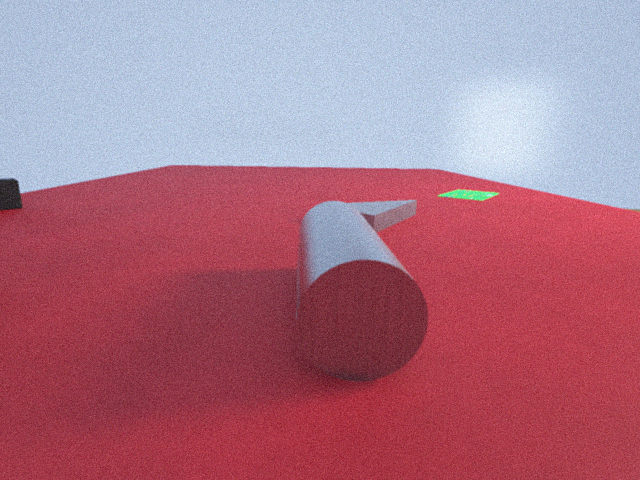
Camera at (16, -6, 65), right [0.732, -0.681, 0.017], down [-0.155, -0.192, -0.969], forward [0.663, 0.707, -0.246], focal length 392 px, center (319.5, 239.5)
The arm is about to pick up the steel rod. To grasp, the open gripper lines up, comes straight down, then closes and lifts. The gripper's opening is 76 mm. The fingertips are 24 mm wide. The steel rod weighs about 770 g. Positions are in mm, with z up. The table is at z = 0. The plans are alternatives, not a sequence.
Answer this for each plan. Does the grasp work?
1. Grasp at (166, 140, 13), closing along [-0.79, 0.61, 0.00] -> No.
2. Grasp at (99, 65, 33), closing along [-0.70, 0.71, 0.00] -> No.
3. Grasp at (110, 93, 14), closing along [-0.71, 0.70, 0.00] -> Yes.
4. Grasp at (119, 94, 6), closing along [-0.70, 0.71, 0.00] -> Yes.
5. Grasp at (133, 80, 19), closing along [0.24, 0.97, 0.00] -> No.
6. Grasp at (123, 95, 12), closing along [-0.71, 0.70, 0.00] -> Yes.
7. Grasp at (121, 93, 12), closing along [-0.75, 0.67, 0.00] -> Yes.
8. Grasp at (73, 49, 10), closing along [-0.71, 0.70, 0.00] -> No.
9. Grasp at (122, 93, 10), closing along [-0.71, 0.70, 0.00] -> Yes.
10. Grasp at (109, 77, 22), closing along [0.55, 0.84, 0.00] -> No.
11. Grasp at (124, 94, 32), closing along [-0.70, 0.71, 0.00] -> No.
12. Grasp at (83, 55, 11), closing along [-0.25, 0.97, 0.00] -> No.
